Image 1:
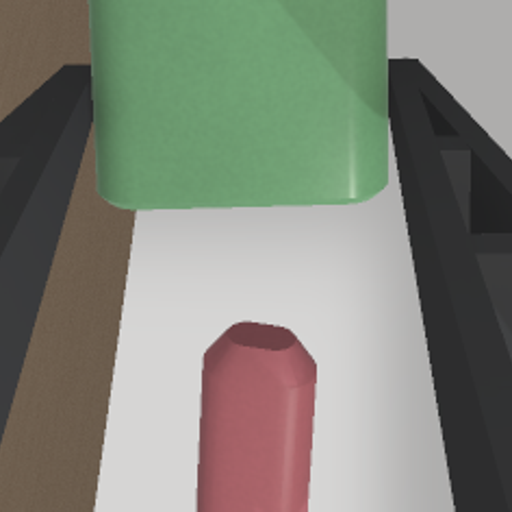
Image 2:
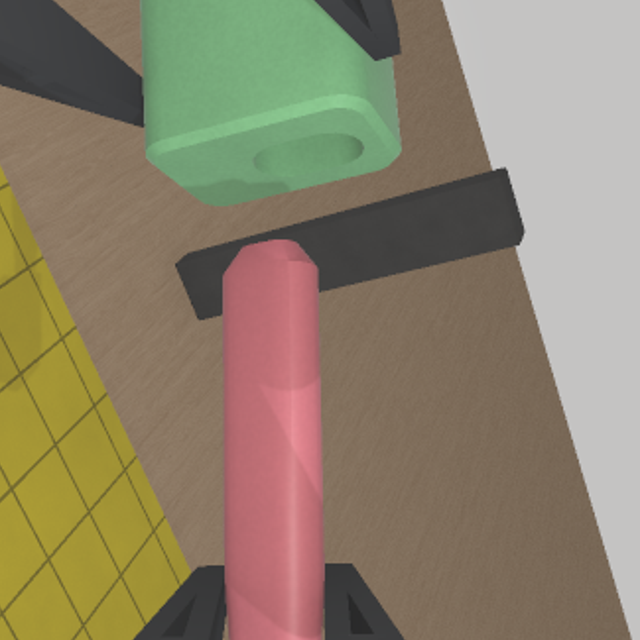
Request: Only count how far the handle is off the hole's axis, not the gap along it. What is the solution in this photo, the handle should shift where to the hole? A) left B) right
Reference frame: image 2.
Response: B
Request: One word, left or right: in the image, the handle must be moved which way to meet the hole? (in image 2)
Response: right
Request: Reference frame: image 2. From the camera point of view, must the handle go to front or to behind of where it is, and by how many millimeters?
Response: To behind, 8.6 mm
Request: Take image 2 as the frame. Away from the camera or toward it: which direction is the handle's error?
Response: Toward the camera.
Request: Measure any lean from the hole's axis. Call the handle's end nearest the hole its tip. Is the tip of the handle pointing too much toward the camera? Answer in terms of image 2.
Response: Yes
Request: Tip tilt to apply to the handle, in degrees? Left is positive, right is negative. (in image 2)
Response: +3°
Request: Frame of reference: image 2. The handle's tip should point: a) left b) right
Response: a
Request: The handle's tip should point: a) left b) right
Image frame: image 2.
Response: a
